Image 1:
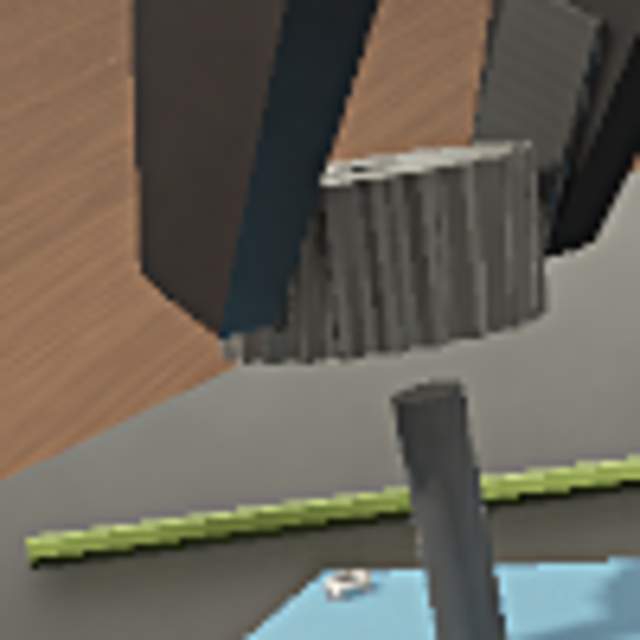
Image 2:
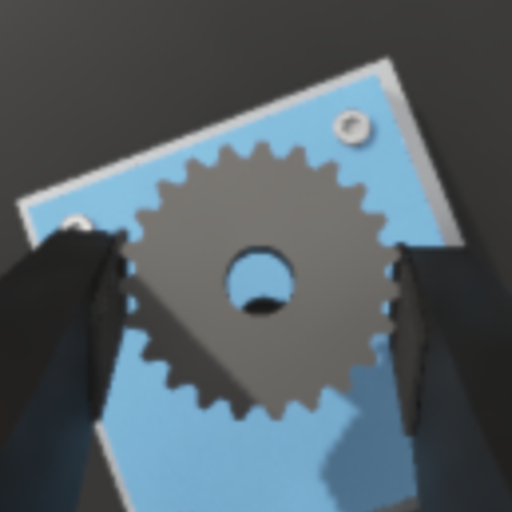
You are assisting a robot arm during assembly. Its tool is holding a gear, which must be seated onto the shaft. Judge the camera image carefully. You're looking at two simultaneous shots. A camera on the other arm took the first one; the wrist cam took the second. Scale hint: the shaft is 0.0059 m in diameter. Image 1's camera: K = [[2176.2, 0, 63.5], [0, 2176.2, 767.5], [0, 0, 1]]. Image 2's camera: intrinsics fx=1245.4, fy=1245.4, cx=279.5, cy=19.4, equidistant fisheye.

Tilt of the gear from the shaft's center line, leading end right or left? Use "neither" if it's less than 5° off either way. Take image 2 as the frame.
Left

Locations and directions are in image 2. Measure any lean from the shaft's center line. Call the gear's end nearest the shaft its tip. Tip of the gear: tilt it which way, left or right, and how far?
6° to the right

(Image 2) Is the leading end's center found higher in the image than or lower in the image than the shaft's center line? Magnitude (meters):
0.004 m higher
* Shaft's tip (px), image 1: (427, 391)
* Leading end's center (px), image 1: (382, 332)
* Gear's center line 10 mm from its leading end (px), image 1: (368, 207)
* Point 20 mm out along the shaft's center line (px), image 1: (381, 141)
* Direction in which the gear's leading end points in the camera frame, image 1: [0.15, 0.94, 0.30]
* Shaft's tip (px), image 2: (263, 323)
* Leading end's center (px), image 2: (259, 285)
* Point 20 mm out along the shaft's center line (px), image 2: (240, 323)
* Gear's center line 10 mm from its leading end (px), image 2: (260, 281)
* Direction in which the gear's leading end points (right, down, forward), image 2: [-0.02, 0.24, 0.97]
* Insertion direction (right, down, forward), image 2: [0.09, 0.24, 0.97]
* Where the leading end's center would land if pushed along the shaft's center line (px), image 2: (264, 286)
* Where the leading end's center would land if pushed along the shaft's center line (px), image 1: (393, 389)

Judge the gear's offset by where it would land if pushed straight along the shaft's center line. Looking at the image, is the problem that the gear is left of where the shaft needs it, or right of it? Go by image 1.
It's left of it.
